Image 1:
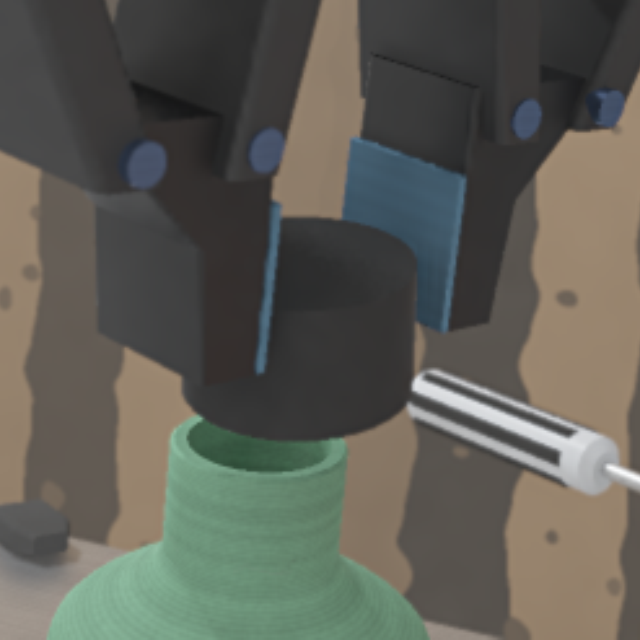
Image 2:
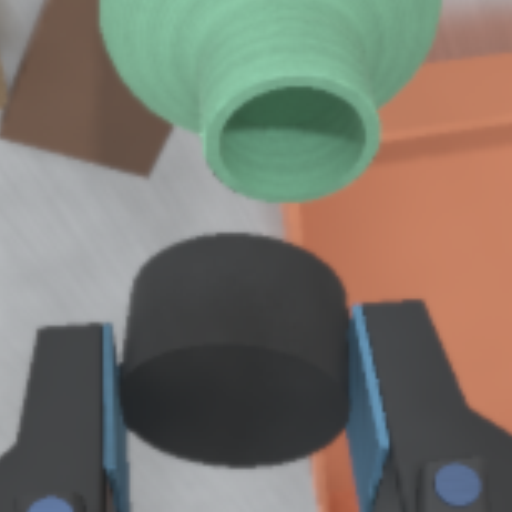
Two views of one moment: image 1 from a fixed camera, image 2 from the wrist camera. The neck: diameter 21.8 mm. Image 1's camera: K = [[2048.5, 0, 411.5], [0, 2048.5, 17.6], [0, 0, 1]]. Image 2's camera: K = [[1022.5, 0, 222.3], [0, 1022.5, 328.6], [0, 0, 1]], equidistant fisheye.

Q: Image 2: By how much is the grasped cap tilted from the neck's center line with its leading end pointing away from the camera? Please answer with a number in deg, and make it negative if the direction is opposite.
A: 0
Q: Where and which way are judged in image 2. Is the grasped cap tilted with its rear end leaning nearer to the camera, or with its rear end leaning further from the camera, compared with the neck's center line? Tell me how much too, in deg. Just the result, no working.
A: 0°
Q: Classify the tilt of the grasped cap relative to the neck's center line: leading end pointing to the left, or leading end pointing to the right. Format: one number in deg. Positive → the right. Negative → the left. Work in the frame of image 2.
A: 6
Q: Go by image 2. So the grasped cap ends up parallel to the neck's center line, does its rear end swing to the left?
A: no
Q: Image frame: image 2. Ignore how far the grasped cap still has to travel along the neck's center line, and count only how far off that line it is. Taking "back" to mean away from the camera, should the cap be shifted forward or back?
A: forward
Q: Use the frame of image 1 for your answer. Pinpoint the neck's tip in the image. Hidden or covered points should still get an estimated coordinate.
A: (259, 441)
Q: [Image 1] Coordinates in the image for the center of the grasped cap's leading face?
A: (297, 386)
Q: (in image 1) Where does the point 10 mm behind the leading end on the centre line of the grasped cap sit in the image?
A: (298, 306)
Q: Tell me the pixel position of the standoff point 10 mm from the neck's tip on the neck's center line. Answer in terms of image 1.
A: (266, 364)
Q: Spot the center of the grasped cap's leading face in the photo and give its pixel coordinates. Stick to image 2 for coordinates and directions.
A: (239, 303)
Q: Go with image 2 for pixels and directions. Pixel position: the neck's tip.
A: (292, 143)
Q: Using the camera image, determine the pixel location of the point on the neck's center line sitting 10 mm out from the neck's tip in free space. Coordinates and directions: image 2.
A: (301, 202)
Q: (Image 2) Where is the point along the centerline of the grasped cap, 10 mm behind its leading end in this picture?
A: (235, 371)
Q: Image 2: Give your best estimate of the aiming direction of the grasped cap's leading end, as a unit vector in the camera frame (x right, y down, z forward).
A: [0.06, -0.80, 0.59]
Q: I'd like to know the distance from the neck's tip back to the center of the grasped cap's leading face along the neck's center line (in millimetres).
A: 13.5
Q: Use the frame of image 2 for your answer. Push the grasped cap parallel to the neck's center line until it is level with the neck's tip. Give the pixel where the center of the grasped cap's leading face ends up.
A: (232, 222)
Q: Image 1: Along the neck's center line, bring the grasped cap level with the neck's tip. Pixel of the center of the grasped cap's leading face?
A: (287, 496)
